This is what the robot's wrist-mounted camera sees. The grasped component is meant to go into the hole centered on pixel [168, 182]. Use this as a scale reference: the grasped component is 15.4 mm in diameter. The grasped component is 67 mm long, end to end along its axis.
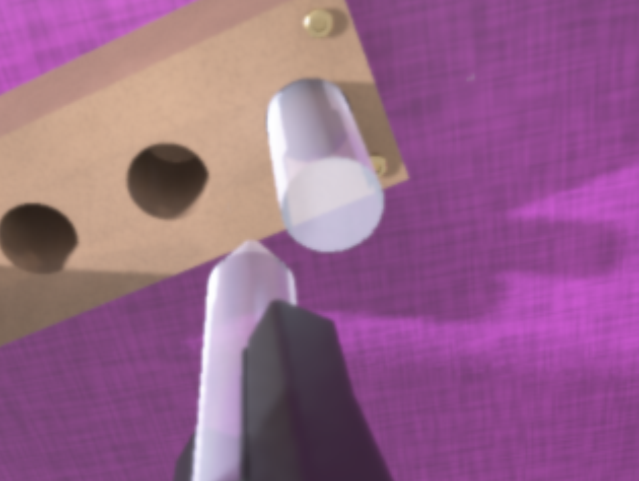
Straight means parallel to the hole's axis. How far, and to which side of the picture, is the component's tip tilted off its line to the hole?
2° to the right
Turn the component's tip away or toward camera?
away
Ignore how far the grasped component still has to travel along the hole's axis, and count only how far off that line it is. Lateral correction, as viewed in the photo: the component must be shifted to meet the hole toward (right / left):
Left
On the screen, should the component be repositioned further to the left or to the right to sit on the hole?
It should be repositioned further to the left.
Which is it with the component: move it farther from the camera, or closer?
Move it closer to the camera, 9.7 mm.
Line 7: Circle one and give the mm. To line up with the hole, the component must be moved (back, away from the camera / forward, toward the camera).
Forward, toward the camera, 9.7 mm
